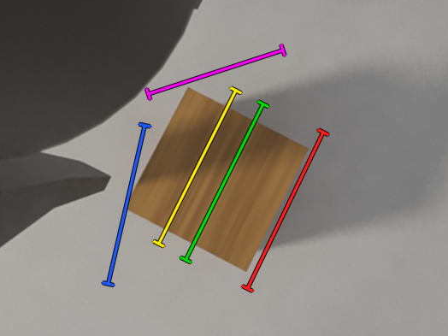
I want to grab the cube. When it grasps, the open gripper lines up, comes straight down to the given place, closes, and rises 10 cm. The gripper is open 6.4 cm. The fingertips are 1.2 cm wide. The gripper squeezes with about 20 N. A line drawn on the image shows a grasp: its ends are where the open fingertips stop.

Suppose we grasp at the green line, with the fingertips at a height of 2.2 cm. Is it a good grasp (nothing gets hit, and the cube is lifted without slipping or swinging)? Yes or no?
Yes
